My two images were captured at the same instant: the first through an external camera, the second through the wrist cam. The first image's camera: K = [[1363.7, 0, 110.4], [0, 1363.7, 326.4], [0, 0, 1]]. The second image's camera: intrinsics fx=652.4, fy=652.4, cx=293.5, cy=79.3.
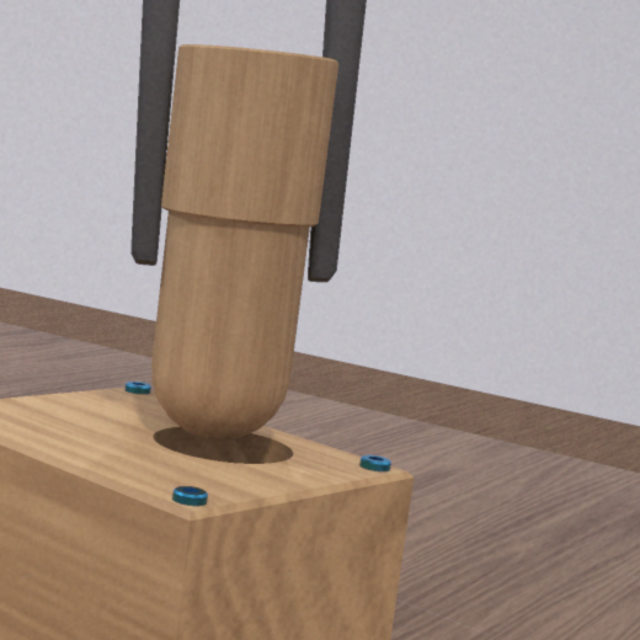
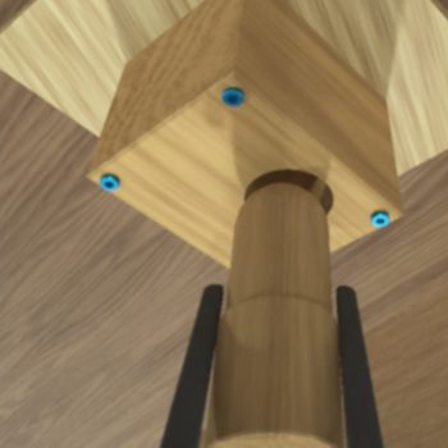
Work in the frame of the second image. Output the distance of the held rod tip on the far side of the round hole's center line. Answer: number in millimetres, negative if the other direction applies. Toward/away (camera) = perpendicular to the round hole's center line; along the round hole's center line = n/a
-3
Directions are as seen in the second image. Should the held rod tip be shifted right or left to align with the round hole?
Right
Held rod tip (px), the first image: [212, 436]
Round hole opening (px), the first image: [223, 444]
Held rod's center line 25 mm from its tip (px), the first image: [227, 314]
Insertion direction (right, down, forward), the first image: [-0.10, 0.98, 0.16]
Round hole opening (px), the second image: [288, 200]
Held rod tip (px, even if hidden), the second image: [282, 195]
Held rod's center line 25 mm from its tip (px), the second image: [280, 264]
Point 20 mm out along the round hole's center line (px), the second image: [287, 253]
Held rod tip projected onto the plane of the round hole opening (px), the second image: [283, 193]
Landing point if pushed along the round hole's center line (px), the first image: [212, 439]
